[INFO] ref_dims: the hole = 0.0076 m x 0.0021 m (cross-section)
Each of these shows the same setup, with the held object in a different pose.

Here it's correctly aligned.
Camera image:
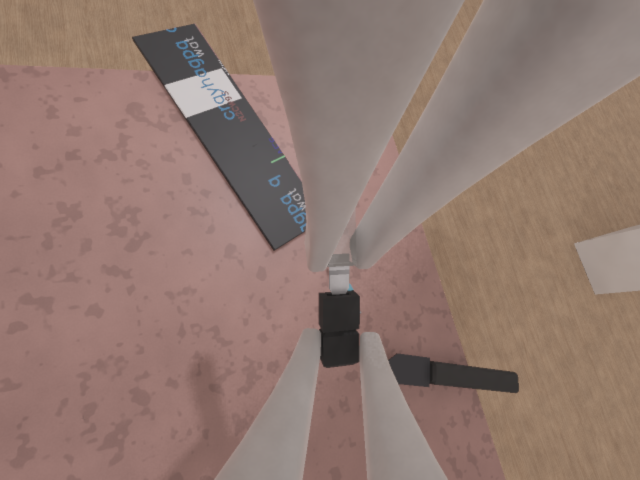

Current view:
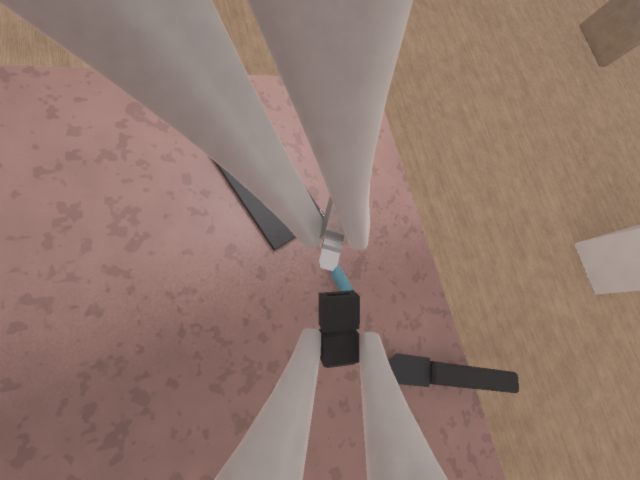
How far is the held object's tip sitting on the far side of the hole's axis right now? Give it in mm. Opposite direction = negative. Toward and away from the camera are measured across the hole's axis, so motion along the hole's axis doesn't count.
5.7
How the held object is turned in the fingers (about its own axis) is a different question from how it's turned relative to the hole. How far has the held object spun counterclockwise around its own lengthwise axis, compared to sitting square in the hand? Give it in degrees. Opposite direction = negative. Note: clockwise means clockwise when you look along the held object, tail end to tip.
32
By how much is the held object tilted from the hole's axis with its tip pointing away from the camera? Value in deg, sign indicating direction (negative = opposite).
-17
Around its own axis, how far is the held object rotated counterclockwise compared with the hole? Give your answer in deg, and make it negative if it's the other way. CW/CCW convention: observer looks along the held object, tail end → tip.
0
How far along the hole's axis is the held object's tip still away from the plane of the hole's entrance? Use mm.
6.9 mm

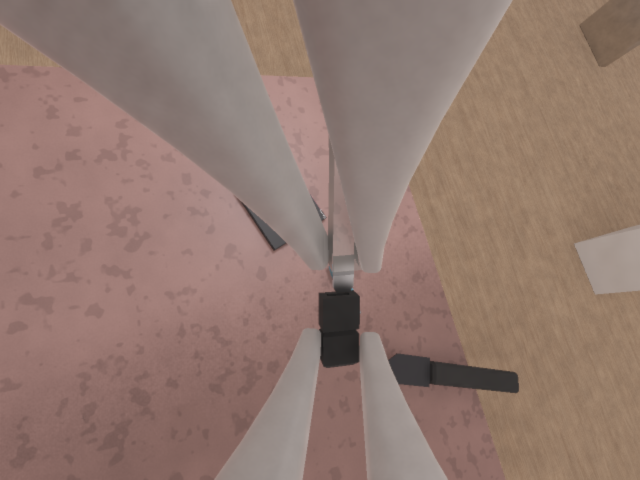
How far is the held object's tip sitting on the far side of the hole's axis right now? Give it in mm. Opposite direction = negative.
1.7
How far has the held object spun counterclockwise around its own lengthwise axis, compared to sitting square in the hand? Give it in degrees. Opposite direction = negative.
23
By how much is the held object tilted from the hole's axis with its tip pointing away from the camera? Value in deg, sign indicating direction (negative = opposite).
16
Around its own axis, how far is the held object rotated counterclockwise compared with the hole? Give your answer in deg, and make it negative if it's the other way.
-3
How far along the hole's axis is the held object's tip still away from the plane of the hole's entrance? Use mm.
0.4 mm

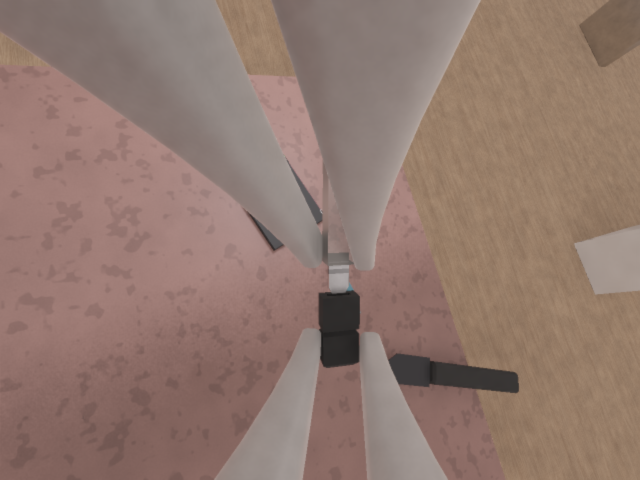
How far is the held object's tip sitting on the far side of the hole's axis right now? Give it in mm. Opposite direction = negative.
0.1
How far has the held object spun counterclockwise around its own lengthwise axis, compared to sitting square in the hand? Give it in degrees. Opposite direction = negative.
27
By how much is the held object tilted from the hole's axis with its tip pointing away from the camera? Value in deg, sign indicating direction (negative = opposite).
0
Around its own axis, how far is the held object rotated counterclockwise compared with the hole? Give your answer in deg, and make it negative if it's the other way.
0
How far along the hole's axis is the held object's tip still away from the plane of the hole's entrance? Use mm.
0.5 mm

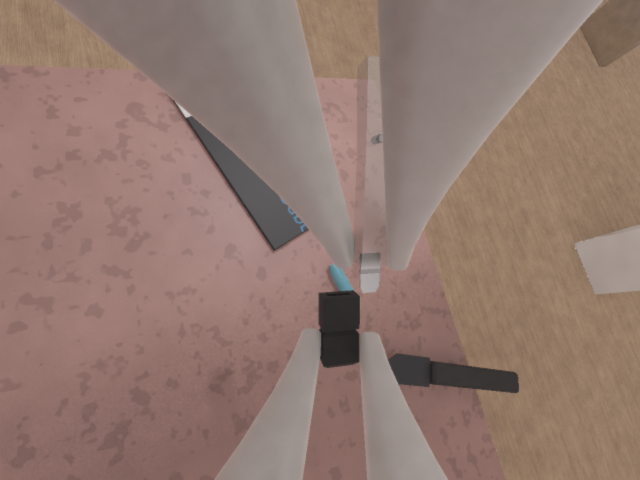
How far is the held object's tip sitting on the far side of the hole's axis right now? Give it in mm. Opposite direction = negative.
2.7
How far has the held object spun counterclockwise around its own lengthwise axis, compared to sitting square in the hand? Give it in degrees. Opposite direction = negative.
28
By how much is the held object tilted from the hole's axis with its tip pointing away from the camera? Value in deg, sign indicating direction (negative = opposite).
3
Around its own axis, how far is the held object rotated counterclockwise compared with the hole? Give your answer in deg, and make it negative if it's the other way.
2
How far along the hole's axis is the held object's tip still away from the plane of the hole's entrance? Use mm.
0.2 mm

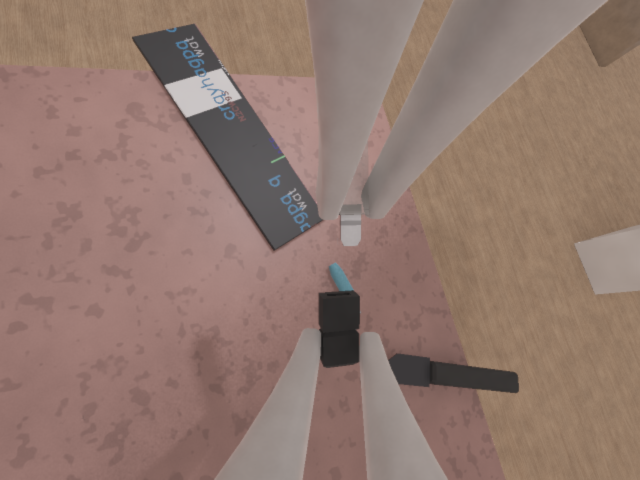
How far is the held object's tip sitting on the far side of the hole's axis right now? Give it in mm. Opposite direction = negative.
0.3
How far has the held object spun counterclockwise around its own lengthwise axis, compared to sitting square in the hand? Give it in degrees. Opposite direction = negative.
0
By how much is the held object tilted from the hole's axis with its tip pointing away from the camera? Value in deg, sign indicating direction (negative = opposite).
0
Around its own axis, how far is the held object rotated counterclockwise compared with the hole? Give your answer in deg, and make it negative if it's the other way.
-1
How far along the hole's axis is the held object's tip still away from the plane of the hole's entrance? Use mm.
15.9 mm

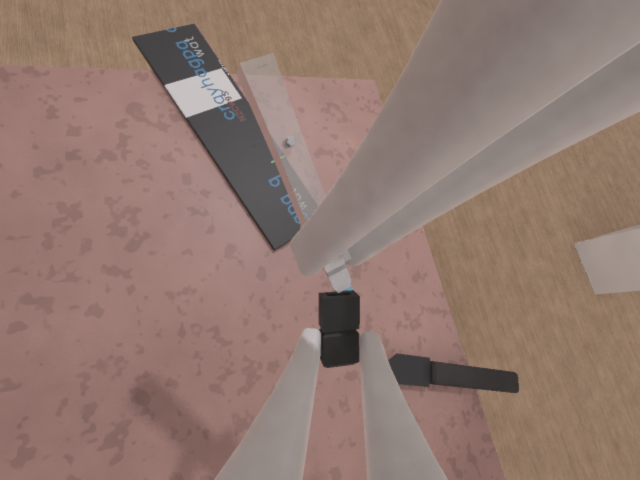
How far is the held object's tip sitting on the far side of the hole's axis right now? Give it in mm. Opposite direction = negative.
-0.3
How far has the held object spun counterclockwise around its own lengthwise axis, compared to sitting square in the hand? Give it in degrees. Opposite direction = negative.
-22
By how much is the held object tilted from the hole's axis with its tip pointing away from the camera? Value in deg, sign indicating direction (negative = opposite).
11
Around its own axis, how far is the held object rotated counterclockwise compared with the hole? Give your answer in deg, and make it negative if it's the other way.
7
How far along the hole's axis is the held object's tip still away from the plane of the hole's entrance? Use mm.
1.8 mm

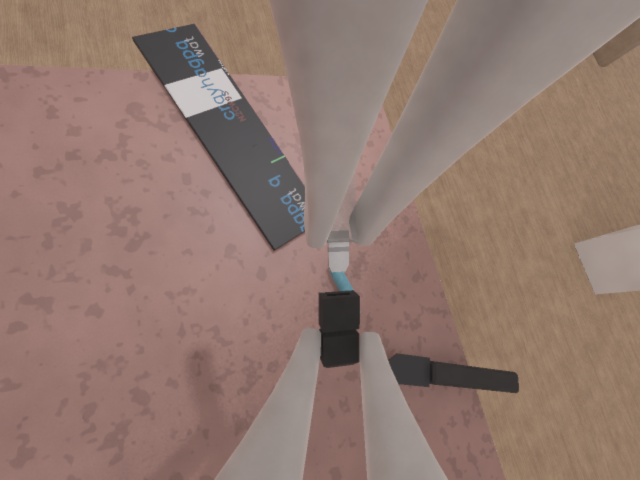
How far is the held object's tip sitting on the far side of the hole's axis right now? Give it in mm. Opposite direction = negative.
-0.4
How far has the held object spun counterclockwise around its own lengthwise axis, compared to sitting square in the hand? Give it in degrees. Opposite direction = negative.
0
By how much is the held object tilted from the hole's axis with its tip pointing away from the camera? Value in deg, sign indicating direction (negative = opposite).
0
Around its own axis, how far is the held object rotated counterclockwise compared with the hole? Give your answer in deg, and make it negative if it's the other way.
0
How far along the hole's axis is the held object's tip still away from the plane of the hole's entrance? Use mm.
7.6 mm
